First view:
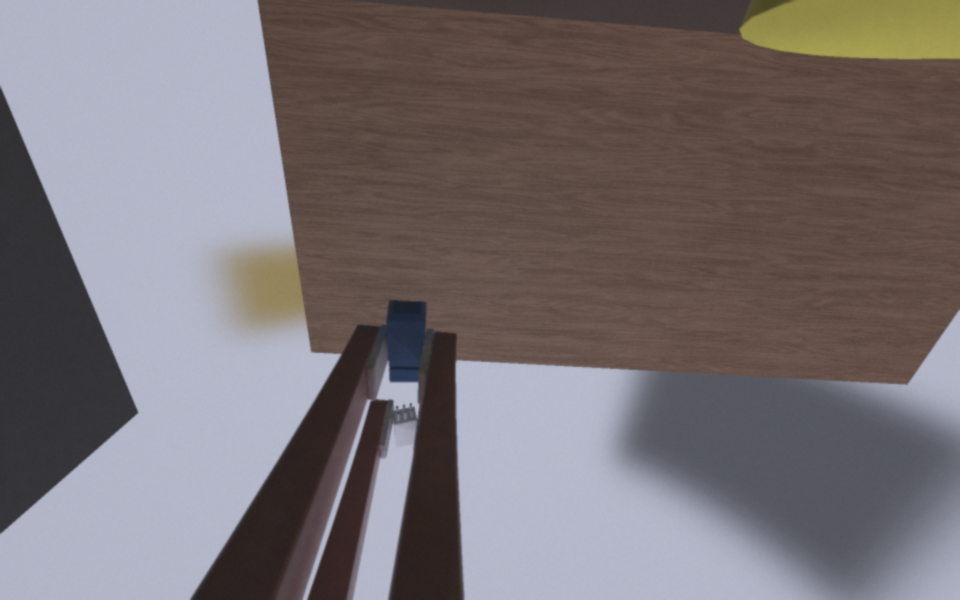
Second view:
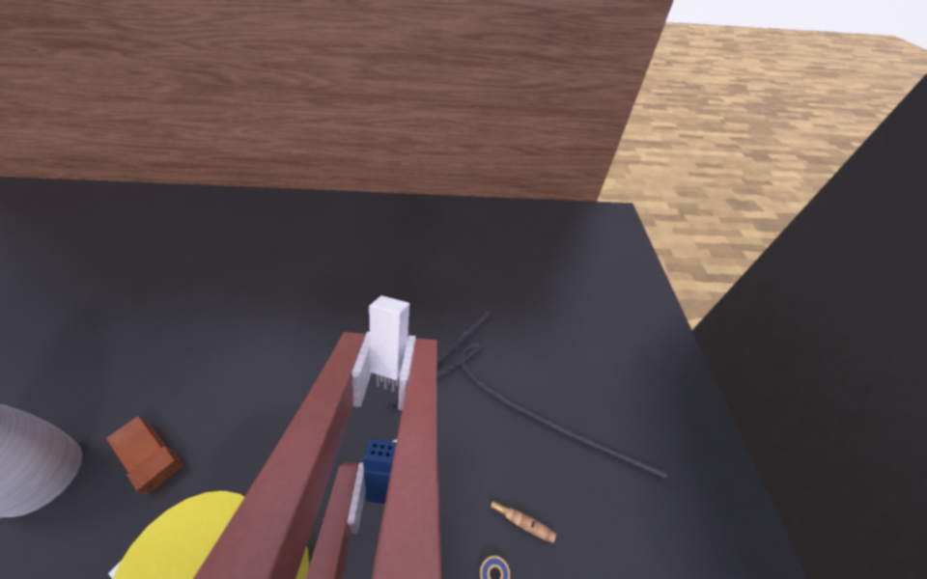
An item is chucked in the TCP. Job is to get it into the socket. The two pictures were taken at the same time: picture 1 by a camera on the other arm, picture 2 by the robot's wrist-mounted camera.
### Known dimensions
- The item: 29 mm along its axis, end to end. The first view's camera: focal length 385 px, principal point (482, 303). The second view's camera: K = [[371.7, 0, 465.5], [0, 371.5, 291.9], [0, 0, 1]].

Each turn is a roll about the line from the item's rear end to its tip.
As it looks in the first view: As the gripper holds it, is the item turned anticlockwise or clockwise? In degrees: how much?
17.8° anticlockwise
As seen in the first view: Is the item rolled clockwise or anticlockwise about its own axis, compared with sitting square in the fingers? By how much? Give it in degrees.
17.8° anticlockwise
